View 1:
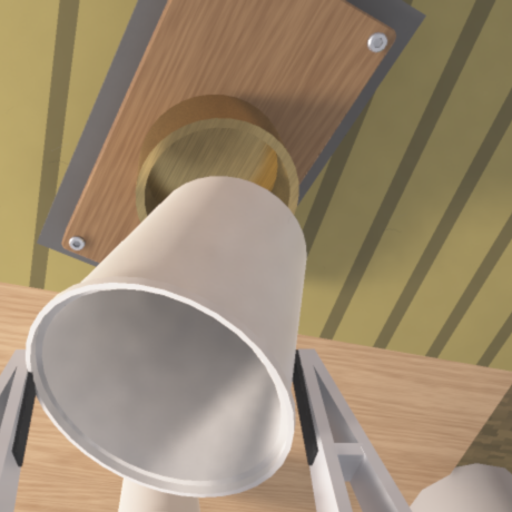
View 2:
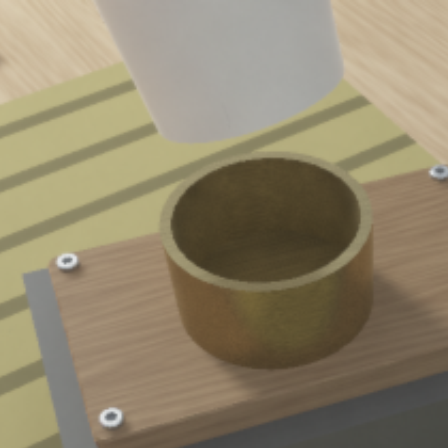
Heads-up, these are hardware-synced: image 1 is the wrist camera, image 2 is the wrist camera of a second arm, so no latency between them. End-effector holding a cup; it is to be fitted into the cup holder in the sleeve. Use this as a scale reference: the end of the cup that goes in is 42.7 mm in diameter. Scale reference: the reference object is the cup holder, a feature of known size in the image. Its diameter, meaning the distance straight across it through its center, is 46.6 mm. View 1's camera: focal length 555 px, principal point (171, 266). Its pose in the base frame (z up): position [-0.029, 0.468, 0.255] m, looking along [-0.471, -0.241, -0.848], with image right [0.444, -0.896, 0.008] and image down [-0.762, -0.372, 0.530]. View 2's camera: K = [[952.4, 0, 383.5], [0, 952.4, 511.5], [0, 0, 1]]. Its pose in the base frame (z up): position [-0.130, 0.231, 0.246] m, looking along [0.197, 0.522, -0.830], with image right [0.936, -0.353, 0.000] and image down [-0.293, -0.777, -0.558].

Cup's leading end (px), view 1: (226, 249)
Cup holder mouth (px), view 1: (217, 198)
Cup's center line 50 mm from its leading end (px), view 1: (165, 373)
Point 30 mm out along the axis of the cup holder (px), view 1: (225, 245)
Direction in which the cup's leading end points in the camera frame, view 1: [0.32, -0.52, 0.79]
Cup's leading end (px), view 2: (250, 96)
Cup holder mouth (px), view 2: (266, 216)
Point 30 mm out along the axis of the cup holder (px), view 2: (252, 105)
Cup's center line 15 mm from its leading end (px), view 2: (225, 24)
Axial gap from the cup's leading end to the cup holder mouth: 32.2 mm
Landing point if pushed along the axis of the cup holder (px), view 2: (265, 217)
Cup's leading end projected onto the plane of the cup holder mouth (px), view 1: (216, 199)

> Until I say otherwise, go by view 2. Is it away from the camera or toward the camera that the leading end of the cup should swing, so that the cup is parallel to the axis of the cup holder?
Away

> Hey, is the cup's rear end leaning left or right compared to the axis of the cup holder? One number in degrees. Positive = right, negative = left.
-13

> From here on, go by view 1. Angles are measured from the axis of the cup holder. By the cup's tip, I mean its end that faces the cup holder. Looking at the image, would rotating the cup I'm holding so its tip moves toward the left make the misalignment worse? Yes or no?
No

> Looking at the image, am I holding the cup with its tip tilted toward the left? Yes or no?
No
